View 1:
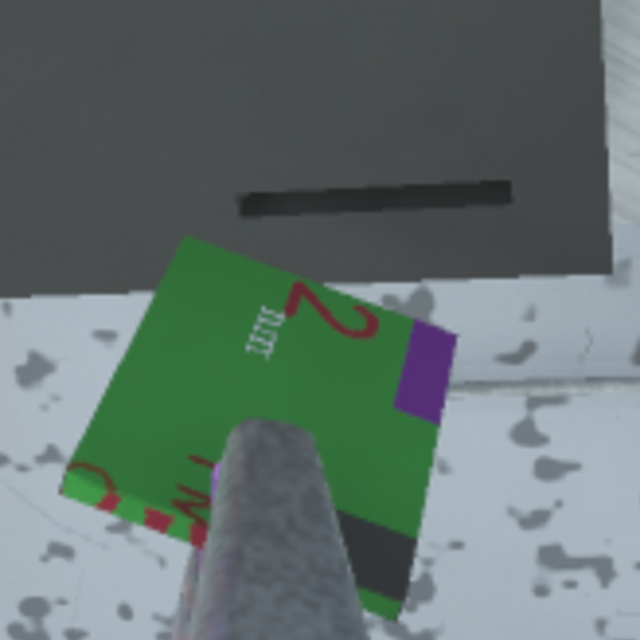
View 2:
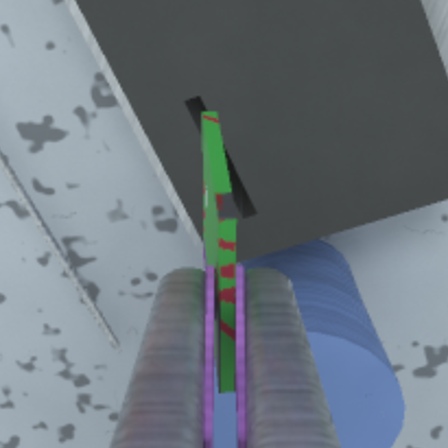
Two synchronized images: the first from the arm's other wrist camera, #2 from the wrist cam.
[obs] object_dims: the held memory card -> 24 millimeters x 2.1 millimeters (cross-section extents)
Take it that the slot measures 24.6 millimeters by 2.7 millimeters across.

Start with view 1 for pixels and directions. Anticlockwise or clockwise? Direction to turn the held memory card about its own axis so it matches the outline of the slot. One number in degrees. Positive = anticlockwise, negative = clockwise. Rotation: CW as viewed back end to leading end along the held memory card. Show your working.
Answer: Across its leading end, its midline runs from (182, 243) to (454, 343)
Matched to the slot, that would run from (179, 291) to (461, 294)
So it's rolled about 23° clockwise
=> 23
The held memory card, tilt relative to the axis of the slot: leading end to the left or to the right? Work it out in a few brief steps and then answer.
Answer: Leading end at (317, 293)
10 mm back along its center line: (294, 360)
If it were straight, that would be at (306, 378)
The difference has a component of 14.3 px to the left
At about 12.82 px/mm, that's 14.3 / 12.82 = 1.1 mm
Its back end leans asin(1.1 / 10) = 6° that way, so its leading end points to the right
=> right
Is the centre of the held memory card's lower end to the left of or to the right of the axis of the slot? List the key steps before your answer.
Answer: Leading end at (317, 293), slot at (372, 199)
Gap along the axis ≈ 12.7 mm
Pushed straight in, it lands at (329, 198)
Its miss has a component of 43.0 px to the left
Scale that way ≈ 11.22 px/mm
Offset = 43.0 / 11.22 = 3.8 mm
=> left
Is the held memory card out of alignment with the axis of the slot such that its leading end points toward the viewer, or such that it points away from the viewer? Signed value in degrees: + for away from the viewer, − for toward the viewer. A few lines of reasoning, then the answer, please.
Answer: Leading end at (317, 293)
10 mm back along its center line: (294, 360)
If it were straight, that would be at (306, 378)
The difference has a component of 14.0 px toward the viewer
At about 9.4 px/mm, that's 14.0 / 9.4 = 1.5 mm
Its back end leans asin(1.5 / 10) = 9° that way, so its leading end points away from the viewer
=> 9
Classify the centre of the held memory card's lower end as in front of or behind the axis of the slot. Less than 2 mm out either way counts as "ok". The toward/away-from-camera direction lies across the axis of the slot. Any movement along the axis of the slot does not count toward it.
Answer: ok
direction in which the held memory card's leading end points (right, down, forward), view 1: [0.22, -0.41, 0.89]
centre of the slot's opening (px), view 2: (221, 159)
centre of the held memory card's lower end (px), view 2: (209, 185)
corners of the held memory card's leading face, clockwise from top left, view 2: (202, 111), (216, 110), (217, 255), (203, 255)
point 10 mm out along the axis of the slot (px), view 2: (218, 195)
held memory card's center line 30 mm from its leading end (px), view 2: (226, 299)
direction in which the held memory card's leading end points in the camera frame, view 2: [-0.08, -0.32, 0.94]
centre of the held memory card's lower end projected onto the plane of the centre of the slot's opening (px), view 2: (214, 140)
